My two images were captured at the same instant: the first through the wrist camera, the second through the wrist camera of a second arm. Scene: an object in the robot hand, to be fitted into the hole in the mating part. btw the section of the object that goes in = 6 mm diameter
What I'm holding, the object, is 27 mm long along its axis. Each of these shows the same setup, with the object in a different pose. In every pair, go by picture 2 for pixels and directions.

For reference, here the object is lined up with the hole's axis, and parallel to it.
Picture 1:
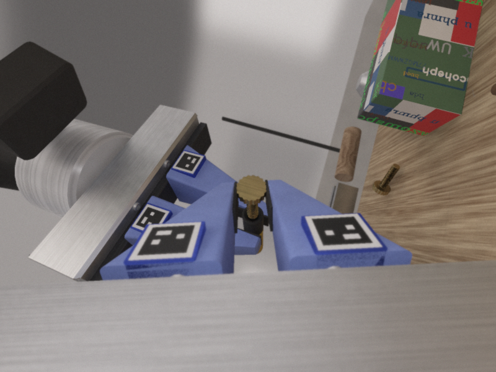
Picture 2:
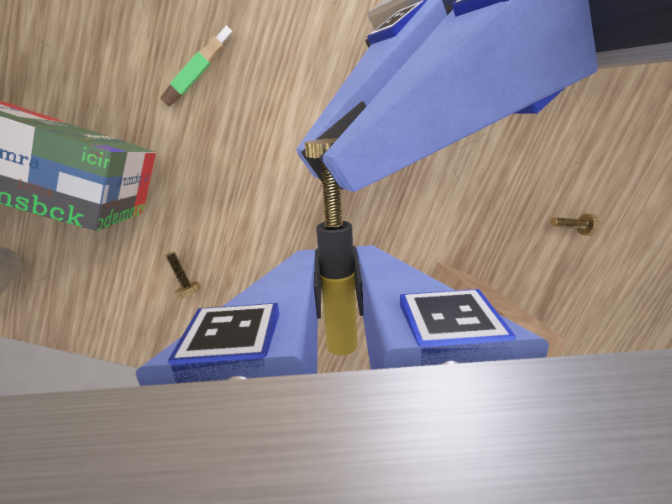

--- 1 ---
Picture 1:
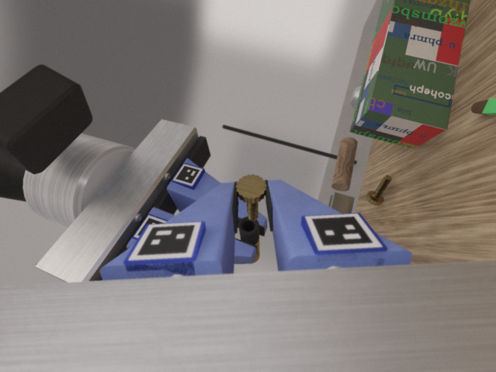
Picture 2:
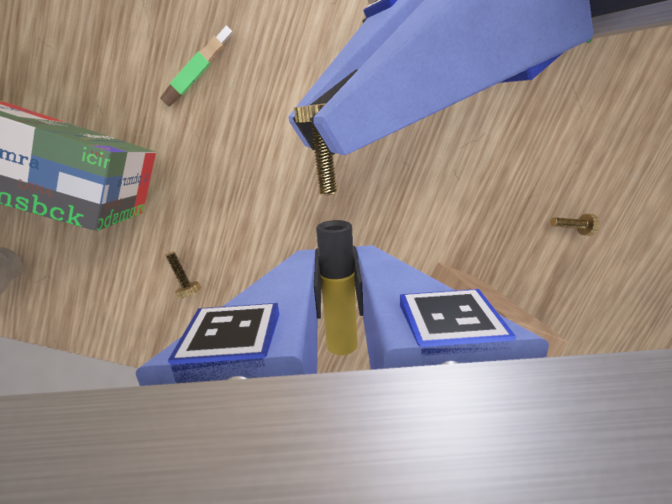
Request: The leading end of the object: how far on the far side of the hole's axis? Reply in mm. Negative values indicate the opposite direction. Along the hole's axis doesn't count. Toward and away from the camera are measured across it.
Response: 2.5

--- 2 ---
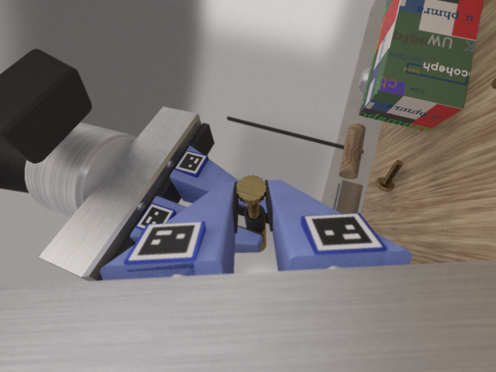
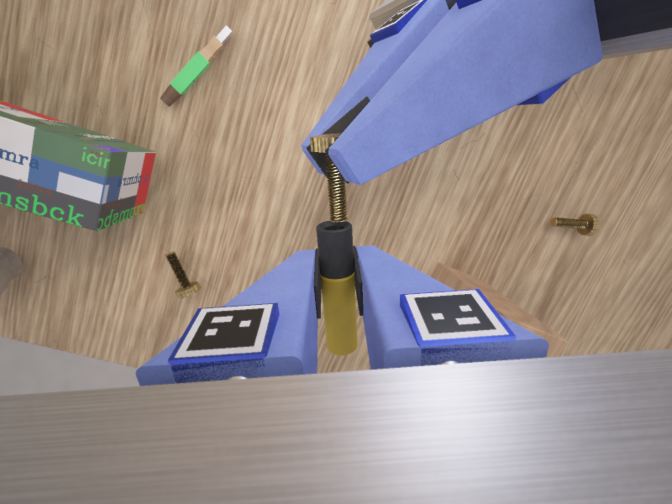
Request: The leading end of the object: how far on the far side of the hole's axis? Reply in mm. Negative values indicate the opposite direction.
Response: 0.5

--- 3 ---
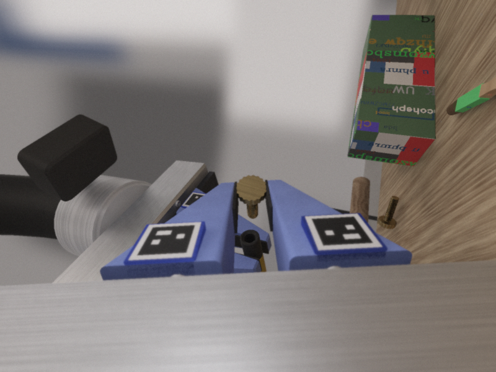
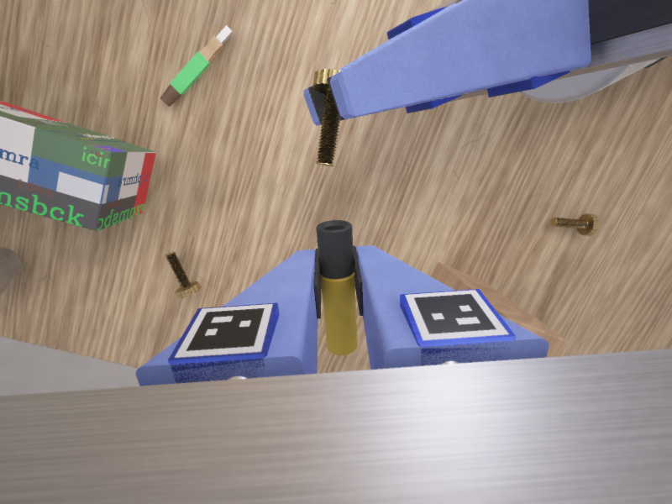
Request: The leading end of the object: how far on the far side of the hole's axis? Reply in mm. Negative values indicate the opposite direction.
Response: 4.5

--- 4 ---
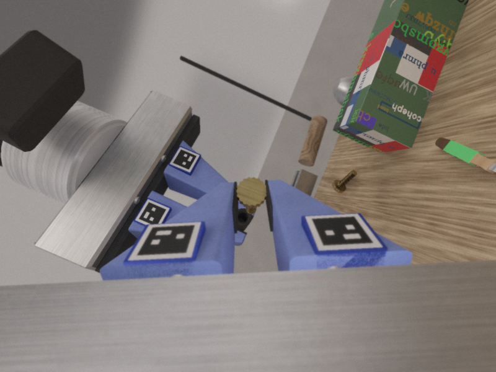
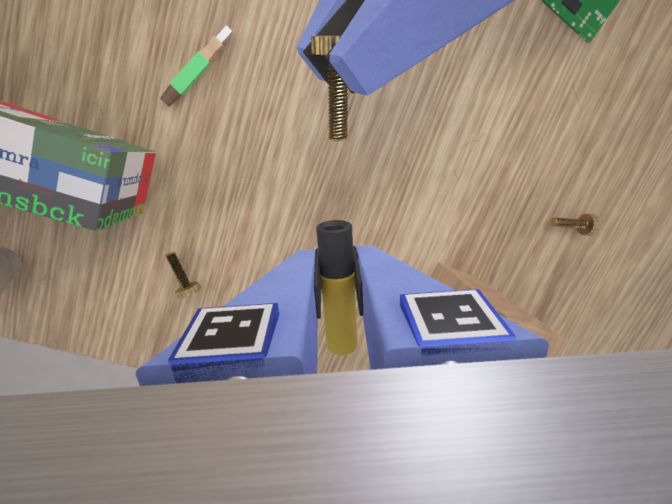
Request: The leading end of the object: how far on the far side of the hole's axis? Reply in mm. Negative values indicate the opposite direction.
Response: 1.3

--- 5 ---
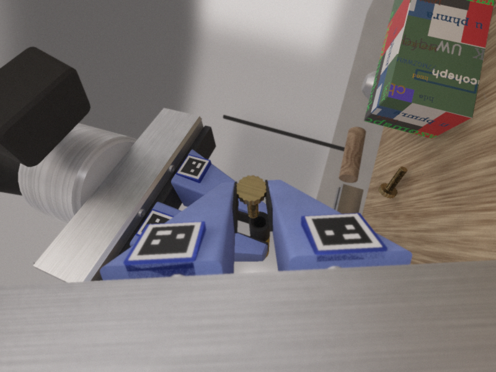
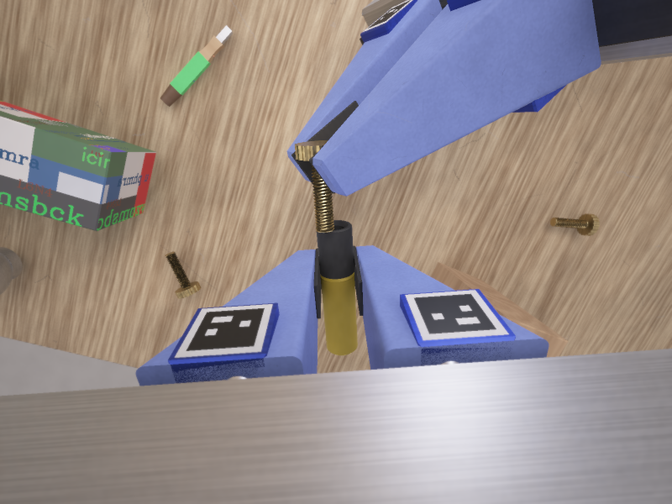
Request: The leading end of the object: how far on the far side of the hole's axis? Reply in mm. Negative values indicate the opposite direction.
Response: -4.7
